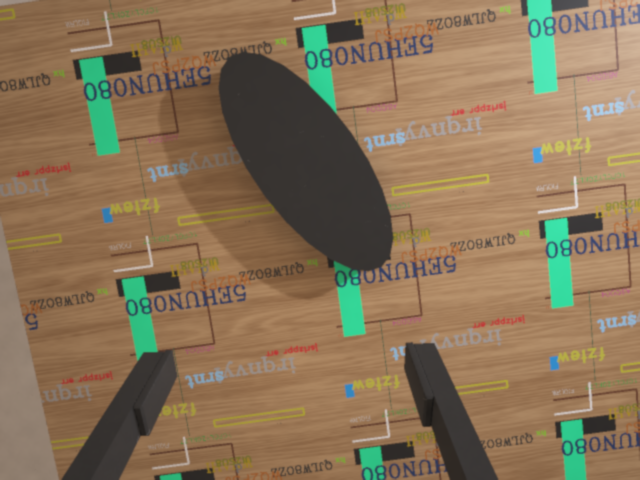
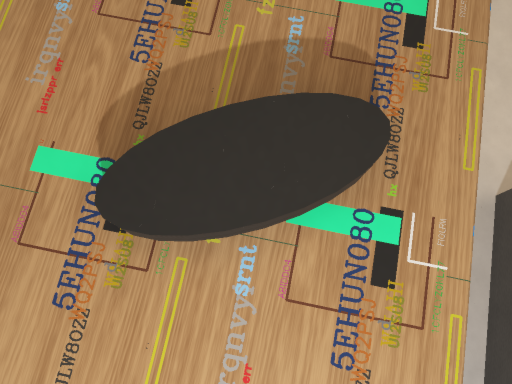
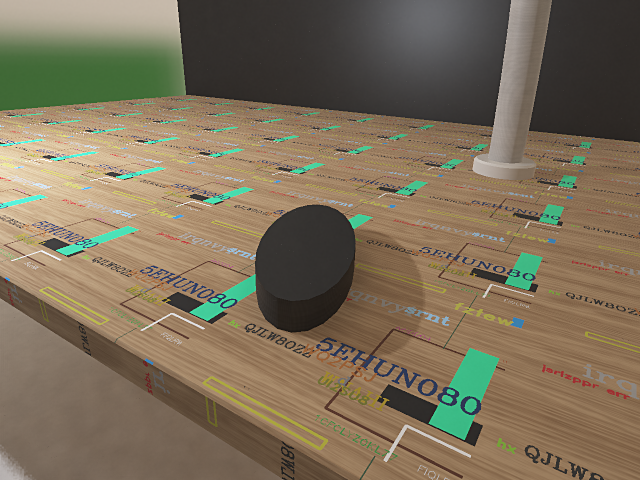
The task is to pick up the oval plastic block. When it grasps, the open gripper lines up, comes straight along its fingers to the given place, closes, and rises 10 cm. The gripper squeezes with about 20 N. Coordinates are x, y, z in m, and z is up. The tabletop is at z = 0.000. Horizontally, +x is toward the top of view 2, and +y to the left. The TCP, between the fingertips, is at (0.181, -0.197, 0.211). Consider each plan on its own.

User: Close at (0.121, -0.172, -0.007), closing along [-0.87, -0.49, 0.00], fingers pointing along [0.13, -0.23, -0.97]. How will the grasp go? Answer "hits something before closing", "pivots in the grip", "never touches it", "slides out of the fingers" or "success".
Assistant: hits something before closing

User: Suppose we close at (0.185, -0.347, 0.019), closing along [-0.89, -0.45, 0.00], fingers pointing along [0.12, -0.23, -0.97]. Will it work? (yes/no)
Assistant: no

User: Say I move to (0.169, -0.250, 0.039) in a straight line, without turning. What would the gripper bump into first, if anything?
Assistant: Nothing
